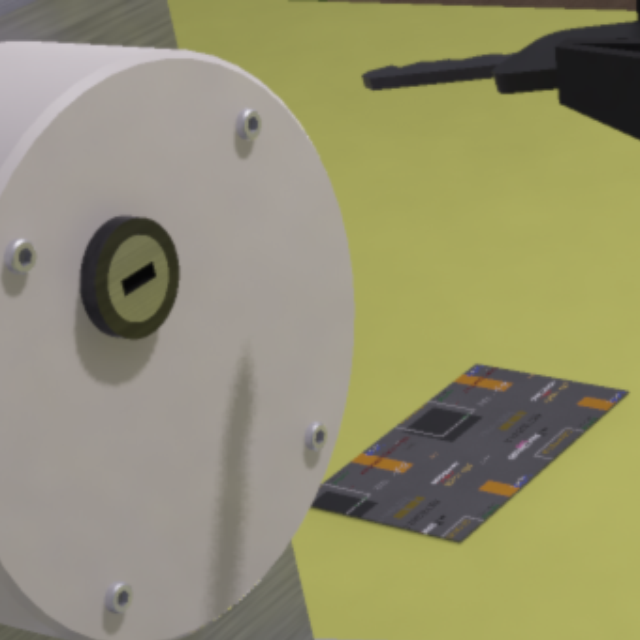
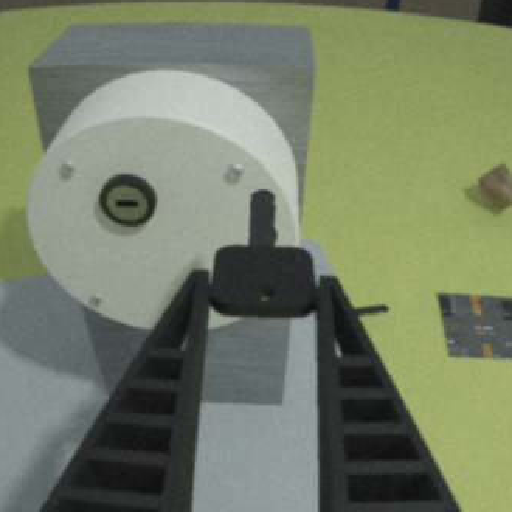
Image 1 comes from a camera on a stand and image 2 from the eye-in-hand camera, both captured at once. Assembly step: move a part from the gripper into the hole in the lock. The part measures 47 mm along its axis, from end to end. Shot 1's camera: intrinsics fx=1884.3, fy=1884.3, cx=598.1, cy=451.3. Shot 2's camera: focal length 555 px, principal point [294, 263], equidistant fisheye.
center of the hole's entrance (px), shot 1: [138, 278]
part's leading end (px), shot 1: [366, 79]
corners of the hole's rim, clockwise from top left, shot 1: [120, 280], [152, 260], [156, 276], [124, 296]
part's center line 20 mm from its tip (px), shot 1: [478, 67]
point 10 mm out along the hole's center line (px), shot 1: [194, 286]
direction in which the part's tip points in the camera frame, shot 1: [-0.86, -0.01, 0.51]
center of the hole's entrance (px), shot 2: [126, 203]
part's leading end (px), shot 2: [263, 192]
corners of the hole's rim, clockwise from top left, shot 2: [115, 199], [137, 200], [138, 207], [116, 206]
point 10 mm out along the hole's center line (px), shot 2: [119, 224]
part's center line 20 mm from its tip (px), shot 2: [263, 234]
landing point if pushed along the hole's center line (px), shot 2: [264, 160]
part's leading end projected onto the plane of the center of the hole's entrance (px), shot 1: [284, 74]
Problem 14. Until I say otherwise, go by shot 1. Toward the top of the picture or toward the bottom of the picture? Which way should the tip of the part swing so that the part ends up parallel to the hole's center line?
up
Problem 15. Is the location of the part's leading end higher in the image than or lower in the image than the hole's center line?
higher
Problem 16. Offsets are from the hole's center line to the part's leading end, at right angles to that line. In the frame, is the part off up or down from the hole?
up
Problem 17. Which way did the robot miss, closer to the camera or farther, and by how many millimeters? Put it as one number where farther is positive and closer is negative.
+29.4 mm
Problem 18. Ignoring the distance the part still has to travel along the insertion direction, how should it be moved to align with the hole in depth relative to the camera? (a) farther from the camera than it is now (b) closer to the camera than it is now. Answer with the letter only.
b
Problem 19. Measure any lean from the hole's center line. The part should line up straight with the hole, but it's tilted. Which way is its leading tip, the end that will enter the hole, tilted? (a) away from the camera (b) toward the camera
a
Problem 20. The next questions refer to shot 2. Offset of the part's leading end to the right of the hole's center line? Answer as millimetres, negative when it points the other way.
35.3
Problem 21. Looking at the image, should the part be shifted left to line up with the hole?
Yes
